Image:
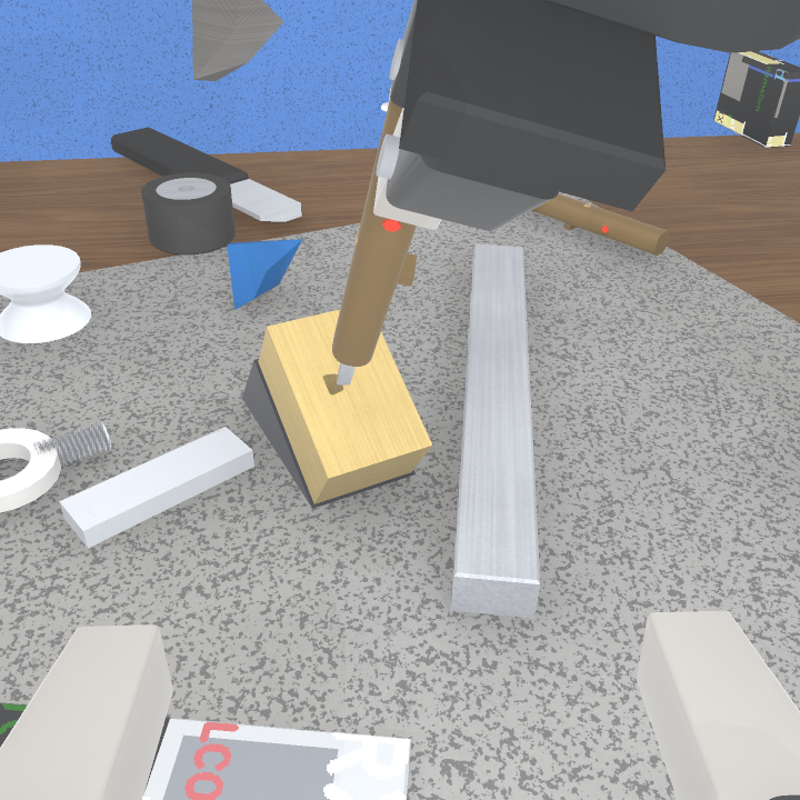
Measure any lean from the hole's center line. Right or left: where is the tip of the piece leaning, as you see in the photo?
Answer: right

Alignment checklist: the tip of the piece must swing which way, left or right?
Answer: left

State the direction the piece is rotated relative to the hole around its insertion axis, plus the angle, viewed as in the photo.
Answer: clockwise, 30°

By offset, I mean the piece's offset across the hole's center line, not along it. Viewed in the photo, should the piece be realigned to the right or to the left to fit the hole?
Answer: Left

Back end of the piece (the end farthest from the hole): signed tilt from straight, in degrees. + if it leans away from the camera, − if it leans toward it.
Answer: -3°
